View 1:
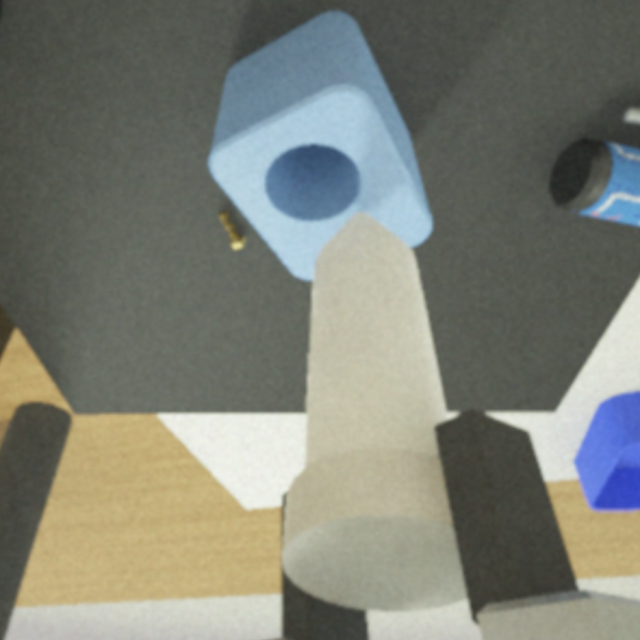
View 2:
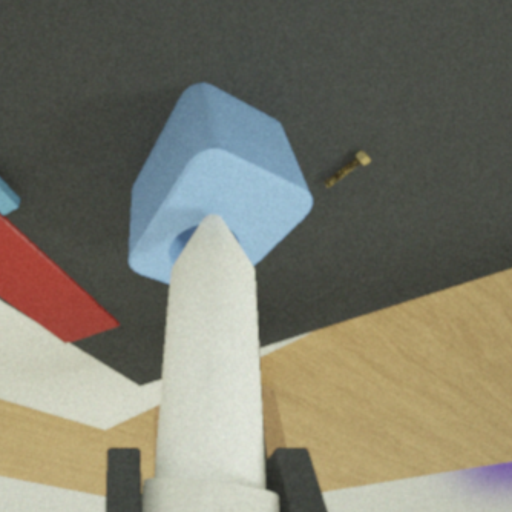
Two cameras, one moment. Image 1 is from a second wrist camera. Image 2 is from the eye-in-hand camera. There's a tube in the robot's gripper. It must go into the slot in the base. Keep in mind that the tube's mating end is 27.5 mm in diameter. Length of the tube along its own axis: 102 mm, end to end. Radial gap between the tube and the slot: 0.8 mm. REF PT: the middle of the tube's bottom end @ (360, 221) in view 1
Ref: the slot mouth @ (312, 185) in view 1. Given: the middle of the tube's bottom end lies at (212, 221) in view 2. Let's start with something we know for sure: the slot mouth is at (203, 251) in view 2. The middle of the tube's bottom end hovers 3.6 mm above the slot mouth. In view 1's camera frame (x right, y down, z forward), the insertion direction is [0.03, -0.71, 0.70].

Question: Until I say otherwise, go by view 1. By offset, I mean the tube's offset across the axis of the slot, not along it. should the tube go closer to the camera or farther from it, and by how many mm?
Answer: closer to the camera, 13 mm
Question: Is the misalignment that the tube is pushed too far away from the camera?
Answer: Yes
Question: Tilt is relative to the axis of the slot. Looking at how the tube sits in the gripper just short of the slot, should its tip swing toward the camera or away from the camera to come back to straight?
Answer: Its tip should swing 9° toward the camera.
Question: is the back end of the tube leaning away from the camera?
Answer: no
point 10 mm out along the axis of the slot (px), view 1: (313, 206)
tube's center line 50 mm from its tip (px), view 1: (369, 336)
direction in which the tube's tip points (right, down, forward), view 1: [0.08, -0.60, 0.79]
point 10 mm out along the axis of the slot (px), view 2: (205, 269)
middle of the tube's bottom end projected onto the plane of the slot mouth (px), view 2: (211, 214)
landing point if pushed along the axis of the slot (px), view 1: (360, 213)
